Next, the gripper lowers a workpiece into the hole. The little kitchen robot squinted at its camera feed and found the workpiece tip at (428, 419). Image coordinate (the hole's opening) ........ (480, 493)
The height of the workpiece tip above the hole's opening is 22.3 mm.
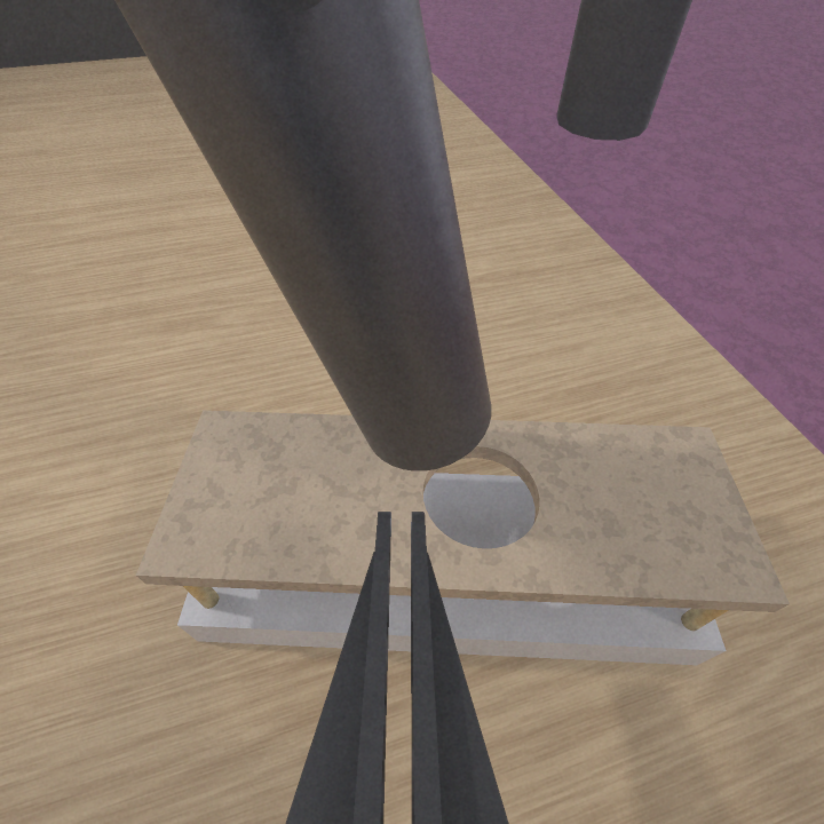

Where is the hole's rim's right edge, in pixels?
(539, 502)
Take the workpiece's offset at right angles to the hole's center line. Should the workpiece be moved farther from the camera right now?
No
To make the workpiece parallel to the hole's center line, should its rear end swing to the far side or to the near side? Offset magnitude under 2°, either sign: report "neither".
Far side
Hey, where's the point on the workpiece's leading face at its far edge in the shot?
(435, 376)
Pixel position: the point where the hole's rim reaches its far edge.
(485, 447)
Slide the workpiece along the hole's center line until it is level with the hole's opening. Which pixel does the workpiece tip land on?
(425, 470)
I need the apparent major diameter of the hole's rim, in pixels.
118 px
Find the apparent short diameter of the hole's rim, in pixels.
100 px
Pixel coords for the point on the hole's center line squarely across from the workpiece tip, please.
(492, 444)
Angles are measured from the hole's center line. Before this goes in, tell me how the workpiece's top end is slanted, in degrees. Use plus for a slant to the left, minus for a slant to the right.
+13.3°
